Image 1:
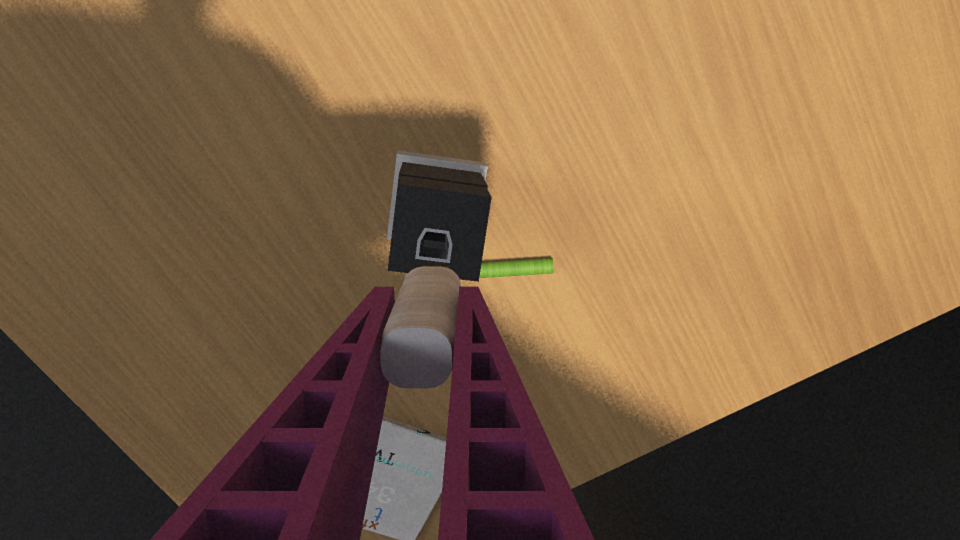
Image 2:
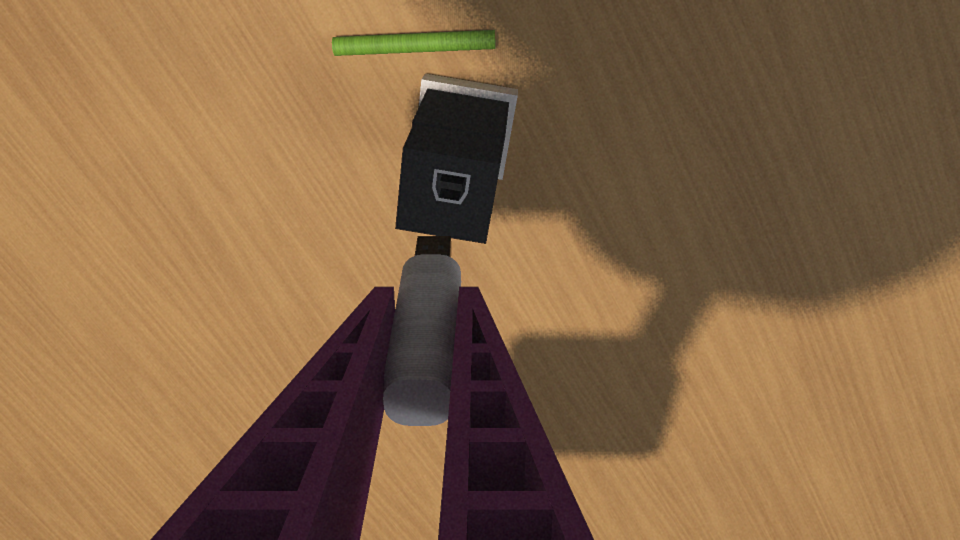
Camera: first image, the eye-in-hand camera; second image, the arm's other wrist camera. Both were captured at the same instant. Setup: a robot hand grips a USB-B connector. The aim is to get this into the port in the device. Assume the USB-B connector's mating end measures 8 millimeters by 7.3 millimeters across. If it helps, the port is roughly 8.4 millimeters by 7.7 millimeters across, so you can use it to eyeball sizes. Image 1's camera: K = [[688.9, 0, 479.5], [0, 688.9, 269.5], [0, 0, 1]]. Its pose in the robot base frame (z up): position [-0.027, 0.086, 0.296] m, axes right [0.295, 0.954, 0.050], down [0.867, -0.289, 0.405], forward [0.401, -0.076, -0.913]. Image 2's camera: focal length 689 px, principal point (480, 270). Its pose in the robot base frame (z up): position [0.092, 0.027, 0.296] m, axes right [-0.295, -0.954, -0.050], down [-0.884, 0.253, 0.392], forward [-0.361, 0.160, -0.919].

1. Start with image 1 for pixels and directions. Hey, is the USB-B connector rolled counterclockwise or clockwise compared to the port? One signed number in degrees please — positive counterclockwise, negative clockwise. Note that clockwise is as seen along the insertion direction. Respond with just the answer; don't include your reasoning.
8

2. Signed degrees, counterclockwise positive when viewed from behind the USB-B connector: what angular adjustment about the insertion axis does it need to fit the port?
-8

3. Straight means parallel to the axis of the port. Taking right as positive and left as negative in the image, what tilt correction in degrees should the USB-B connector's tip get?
-4°

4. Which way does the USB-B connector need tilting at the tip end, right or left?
Left

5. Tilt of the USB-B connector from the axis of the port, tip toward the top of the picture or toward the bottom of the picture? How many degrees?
down, 1°
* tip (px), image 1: (435, 277)
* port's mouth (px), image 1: (434, 245)
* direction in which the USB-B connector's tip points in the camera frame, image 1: [0.00, -0.25, 0.97]
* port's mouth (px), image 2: (450, 187)
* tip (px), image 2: (434, 248)
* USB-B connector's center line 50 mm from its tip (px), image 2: (419, 390)
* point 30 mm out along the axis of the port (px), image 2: (437, 238)
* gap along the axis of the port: 35 mm
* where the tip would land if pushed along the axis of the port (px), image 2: (450, 187)
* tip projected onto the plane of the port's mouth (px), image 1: (434, 245)

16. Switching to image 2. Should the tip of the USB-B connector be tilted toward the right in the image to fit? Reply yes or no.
yes

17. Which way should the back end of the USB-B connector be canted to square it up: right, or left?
It should be canted left.
